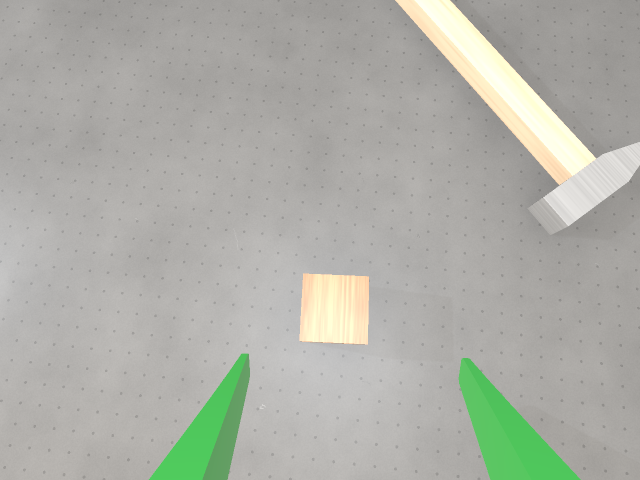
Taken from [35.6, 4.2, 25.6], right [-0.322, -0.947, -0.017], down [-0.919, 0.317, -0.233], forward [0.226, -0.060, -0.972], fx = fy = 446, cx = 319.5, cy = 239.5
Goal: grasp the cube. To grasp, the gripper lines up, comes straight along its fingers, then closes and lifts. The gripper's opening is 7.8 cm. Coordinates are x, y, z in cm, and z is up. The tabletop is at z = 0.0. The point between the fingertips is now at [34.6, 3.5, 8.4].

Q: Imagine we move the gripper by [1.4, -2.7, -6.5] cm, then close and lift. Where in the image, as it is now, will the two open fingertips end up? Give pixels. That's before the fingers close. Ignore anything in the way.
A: [311, 316] and [460, 319]

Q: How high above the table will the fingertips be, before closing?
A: 1.9 cm

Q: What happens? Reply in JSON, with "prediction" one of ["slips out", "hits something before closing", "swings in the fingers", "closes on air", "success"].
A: {"prediction": "hits something before closing"}
